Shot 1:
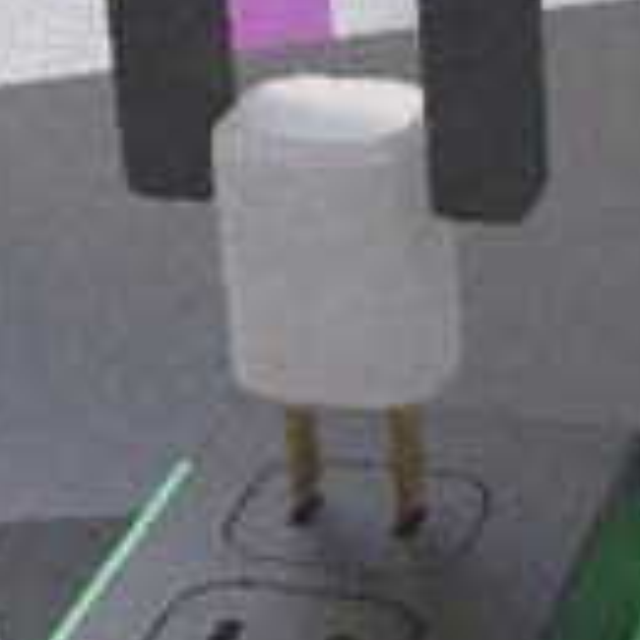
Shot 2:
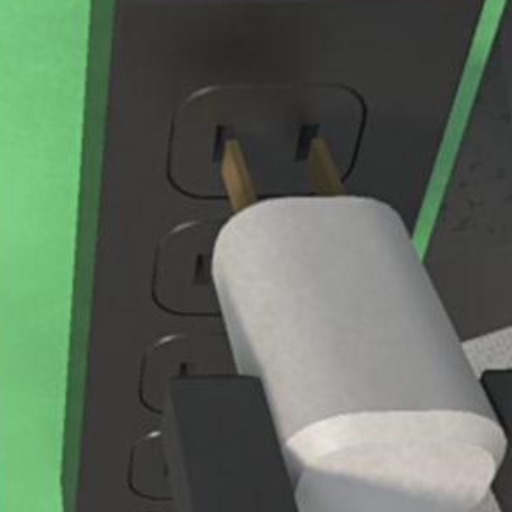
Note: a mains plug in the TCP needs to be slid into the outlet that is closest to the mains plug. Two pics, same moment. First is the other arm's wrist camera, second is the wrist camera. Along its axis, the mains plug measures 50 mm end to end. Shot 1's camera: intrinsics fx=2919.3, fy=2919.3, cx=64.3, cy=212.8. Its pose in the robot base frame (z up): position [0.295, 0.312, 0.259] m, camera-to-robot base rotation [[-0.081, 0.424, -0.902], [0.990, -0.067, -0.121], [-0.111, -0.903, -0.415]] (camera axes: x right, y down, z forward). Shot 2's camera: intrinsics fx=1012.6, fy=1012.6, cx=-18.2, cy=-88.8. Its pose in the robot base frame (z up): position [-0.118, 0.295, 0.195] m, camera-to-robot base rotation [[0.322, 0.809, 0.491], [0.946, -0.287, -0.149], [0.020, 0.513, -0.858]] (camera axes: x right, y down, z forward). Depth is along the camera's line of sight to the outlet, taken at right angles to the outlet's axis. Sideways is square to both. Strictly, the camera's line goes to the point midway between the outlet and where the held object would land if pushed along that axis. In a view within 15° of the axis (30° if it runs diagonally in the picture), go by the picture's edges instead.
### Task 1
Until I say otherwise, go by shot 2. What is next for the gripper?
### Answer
It's lined up and straight, so slide it straight in.
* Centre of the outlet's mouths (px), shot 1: (357, 515)
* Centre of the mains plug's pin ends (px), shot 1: (359, 499)
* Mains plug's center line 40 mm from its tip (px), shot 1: (333, 188)
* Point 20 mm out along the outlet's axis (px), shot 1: (345, 364)
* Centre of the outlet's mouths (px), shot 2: (265, 143)
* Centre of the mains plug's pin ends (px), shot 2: (271, 153)
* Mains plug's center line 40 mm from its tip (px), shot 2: (362, 402)
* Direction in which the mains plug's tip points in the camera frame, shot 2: [-0.02, -0.52, 0.85]
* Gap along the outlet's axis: 2.2 mm
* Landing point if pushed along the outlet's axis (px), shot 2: (267, 142)
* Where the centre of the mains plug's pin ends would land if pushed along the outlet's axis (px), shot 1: (360, 515)
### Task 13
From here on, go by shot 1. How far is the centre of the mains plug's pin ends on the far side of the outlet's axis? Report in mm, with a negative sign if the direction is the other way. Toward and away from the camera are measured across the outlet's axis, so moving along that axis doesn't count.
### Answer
0.0
